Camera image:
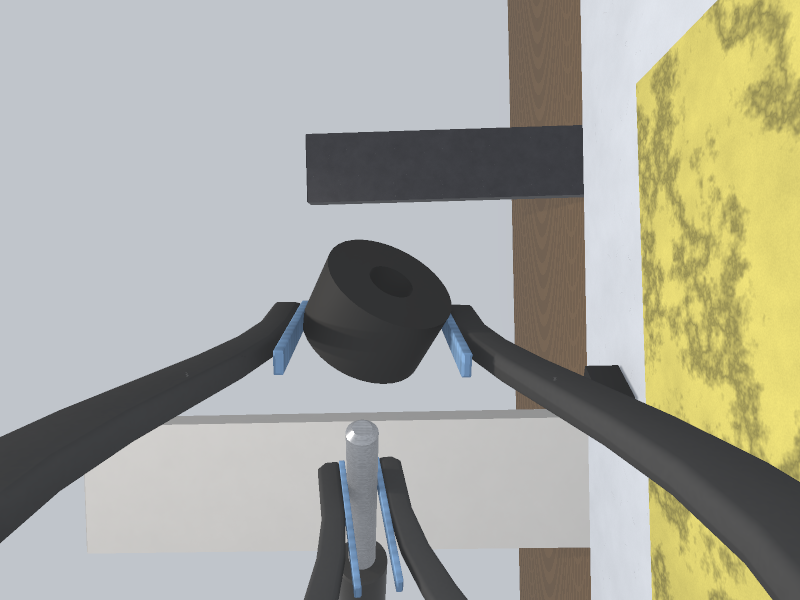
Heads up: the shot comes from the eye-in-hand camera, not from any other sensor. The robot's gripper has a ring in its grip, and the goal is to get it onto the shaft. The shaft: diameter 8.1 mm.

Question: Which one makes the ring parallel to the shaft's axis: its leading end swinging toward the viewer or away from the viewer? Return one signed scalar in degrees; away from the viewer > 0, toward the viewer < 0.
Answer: 0.6

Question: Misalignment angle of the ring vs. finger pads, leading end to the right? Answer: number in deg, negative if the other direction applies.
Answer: -22.0

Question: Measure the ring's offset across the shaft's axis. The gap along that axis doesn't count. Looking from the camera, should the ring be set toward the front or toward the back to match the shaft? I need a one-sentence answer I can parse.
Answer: It should be set toward the back.

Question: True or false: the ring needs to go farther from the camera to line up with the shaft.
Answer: True
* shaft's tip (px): [362, 428]
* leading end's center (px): [361, 336]
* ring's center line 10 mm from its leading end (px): [380, 301]
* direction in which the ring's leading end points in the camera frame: [-0.40, 0.73, 0.55]
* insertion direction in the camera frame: [-0.03, 0.78, 0.62]
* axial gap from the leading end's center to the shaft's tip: 31.2 mm
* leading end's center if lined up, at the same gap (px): [362, 330]
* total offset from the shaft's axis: 1.9 mm
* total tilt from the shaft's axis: 22.0°
